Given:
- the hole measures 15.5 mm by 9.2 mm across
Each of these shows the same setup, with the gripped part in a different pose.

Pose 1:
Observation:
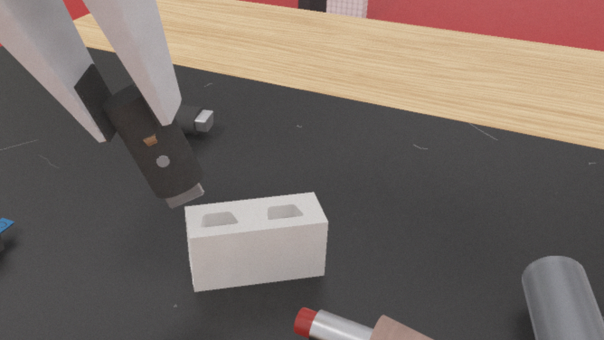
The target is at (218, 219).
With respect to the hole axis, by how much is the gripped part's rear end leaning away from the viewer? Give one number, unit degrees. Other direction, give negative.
0
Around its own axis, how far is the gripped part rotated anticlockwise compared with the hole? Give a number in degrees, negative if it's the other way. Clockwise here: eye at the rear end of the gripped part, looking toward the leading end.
0
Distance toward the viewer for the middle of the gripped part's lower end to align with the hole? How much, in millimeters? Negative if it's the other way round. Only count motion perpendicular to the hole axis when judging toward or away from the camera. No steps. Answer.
-0.9
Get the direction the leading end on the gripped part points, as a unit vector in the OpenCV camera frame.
[0.38, 0.74, 0.55]

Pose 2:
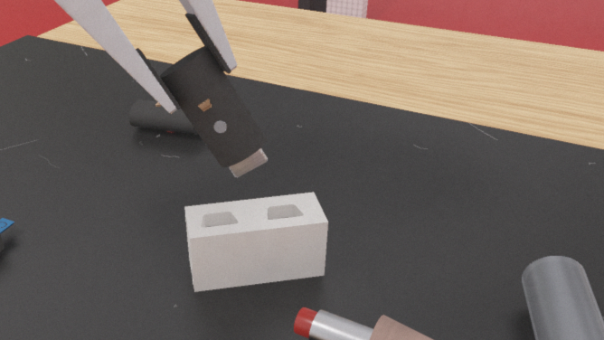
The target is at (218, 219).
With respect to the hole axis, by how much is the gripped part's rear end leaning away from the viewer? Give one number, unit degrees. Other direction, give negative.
8
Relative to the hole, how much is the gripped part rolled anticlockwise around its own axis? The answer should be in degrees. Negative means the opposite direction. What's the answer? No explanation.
-10
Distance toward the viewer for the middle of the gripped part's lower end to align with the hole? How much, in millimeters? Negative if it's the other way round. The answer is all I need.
3.0
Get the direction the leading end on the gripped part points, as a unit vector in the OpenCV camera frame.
[0.54, 0.75, 0.38]

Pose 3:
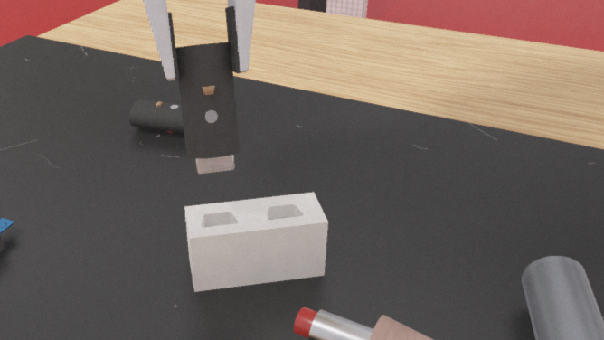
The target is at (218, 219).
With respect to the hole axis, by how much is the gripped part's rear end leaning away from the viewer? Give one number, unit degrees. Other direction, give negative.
18
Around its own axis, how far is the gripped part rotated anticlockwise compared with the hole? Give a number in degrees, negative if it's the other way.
0
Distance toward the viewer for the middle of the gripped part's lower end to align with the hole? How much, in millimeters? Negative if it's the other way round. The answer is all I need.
5.0
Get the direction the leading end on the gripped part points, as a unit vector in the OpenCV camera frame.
[0.09, 0.95, 0.29]

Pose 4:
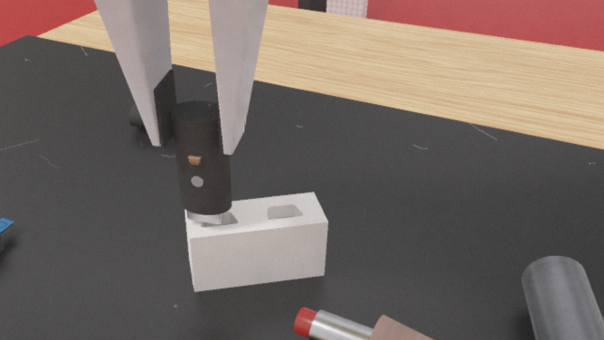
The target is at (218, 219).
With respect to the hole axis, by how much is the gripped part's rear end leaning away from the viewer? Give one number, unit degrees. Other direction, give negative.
-3
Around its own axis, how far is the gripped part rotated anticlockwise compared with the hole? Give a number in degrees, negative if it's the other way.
-25
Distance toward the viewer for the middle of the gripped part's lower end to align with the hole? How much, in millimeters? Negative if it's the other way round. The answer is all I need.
-0.9
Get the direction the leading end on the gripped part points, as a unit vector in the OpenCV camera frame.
[0.04, 0.79, 0.61]

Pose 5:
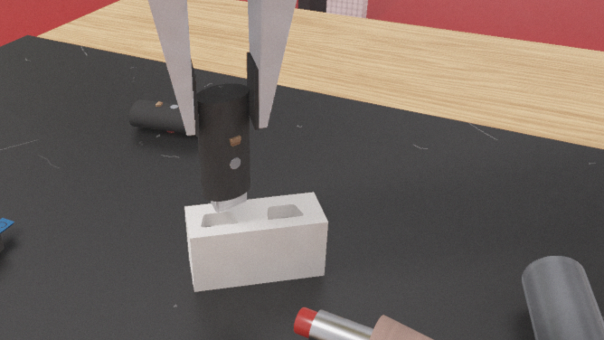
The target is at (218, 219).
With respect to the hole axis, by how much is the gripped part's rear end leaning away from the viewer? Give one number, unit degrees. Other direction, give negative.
0
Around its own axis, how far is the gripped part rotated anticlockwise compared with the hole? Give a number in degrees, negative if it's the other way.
24
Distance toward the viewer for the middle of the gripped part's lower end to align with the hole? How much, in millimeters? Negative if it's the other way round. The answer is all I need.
2.5
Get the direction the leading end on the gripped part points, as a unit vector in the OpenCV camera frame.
[0.03, 0.82, 0.57]
